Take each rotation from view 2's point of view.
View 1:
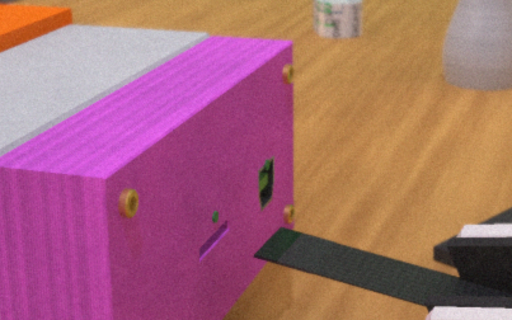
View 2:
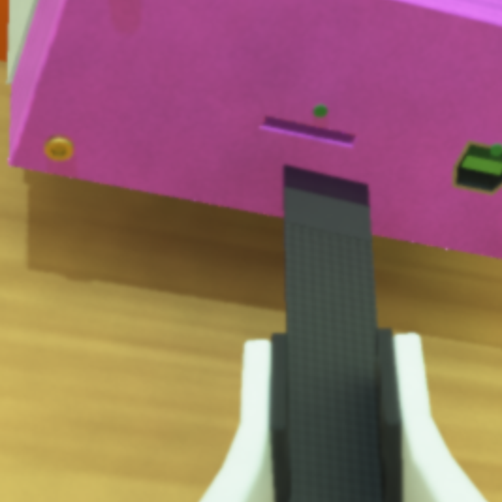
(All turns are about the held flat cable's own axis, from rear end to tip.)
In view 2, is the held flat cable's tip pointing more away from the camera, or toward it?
Away
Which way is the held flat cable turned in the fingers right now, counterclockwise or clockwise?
Clockwise
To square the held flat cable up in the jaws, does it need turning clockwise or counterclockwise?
Counterclockwise
